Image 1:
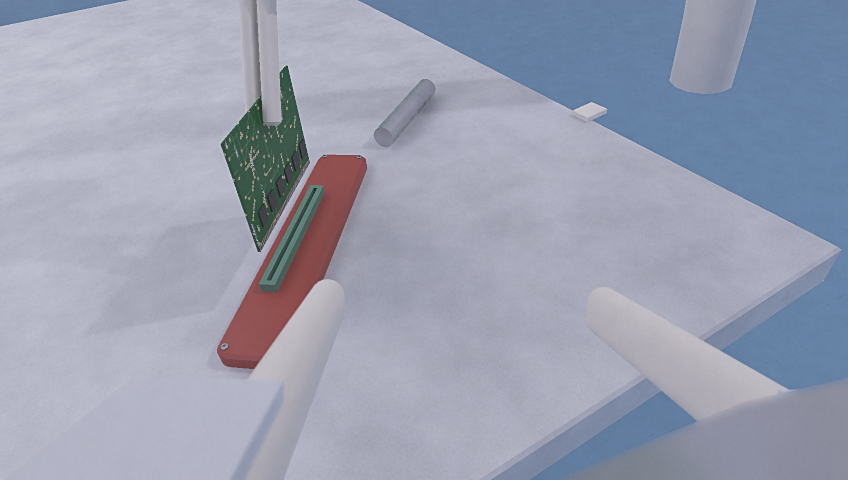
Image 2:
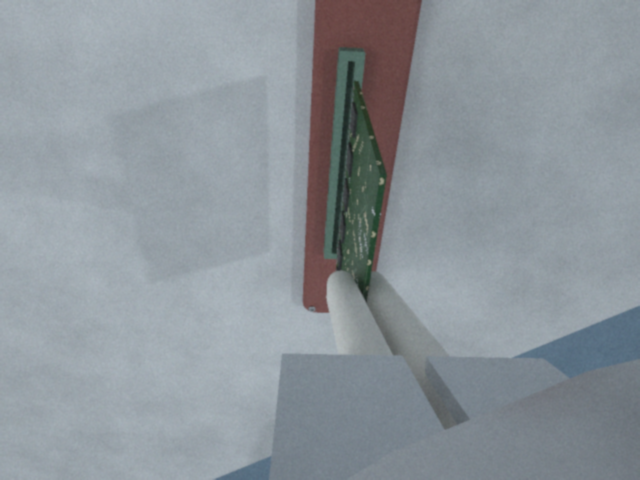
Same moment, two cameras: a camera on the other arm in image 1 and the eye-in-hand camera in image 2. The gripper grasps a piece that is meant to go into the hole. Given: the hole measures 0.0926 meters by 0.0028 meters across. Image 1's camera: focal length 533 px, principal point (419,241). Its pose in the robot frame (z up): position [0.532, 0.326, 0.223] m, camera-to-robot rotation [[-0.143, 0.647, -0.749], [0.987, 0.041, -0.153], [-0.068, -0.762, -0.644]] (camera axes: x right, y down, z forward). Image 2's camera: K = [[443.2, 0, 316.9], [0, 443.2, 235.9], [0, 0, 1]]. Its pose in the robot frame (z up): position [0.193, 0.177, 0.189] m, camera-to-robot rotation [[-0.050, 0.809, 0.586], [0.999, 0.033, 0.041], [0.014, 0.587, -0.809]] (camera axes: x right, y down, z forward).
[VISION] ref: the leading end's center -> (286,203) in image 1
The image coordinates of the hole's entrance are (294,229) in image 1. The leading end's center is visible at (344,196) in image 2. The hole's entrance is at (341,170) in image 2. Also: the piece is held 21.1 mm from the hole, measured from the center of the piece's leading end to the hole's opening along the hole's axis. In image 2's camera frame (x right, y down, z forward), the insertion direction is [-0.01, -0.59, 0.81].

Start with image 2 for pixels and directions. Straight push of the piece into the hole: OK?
Yes. It's lined up and straight, so slide it straight in.
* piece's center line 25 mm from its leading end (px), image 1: (277,168)
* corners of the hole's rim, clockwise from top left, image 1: (312,188), (316,189), (271,278), (267,278)
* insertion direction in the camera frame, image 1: [0.07, 0.76, 0.64]
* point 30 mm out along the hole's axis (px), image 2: (346,207)
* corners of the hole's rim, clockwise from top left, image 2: (347,64), (355,64), (336,251), (331,251)
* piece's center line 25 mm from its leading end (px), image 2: (349,232)
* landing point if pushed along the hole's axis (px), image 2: (341,171)
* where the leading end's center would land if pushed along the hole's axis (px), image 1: (294,229)
